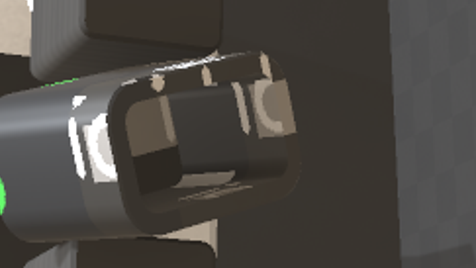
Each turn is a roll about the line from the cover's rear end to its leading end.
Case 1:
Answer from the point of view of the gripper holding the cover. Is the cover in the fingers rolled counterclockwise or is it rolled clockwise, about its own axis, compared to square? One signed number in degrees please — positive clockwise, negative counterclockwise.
21

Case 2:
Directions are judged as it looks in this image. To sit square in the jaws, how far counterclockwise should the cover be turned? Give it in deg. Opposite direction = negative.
-21

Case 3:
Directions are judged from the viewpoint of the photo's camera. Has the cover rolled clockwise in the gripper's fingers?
No
